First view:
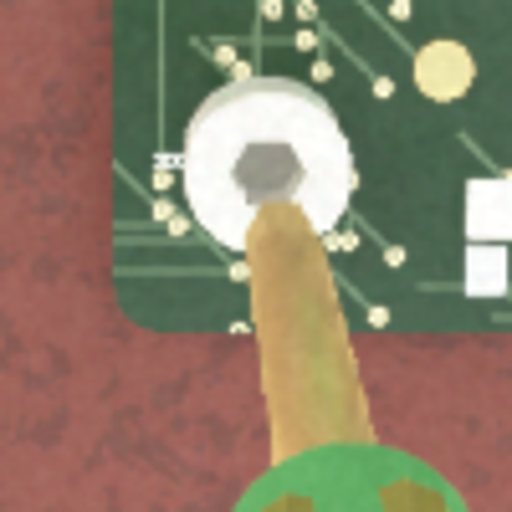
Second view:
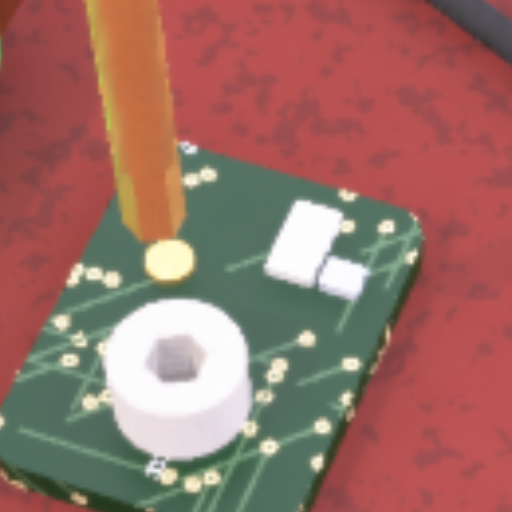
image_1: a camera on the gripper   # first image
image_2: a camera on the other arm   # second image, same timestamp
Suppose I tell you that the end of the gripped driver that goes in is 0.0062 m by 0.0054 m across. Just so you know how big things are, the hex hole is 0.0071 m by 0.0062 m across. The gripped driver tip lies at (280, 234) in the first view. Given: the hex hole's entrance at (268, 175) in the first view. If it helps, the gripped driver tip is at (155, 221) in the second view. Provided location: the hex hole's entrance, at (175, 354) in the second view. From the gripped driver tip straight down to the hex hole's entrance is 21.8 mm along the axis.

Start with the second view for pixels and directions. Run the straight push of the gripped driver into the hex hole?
Yes. It's lined up and straight, so guide it straight in.
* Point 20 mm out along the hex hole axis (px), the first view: (279, 228)
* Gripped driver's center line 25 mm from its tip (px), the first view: (298, 319)
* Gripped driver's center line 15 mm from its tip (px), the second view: (139, 115)
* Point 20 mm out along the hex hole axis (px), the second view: (156, 233)
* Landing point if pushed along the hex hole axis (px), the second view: (175, 354)
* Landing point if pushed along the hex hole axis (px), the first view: (268, 175)
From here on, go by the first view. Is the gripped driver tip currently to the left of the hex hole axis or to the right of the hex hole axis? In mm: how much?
0.0 mm
